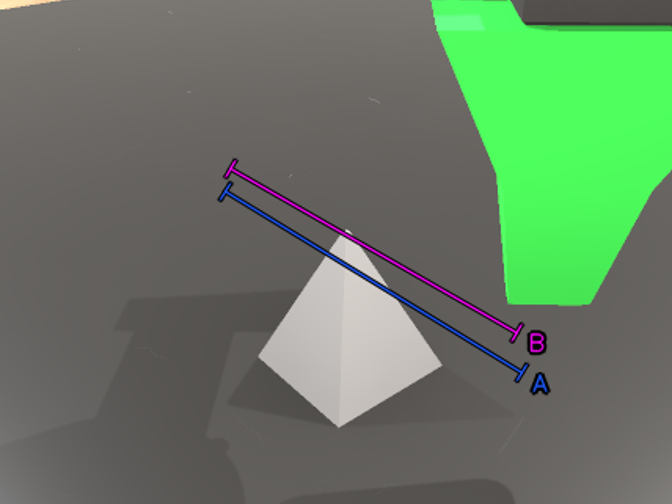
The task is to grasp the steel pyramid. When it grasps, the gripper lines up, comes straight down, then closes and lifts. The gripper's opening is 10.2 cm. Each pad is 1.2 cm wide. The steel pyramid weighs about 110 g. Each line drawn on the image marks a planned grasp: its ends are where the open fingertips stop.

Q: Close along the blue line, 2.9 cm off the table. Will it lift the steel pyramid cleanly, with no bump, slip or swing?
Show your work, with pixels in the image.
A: Open fingertips: (225, 191) and (521, 372)
Way in: clear.
The fingers overlap it by 0.9 cm from their tips.
Width at the pads: 0.8 cm
Once gripped, the pads press on it about 25° from head-on.
Weight: about 110 g
Center of mass: (348, 330), 0.0 cm horizontally from the middle of where it's gripped
The pads can hold that.
Answer: Yes.
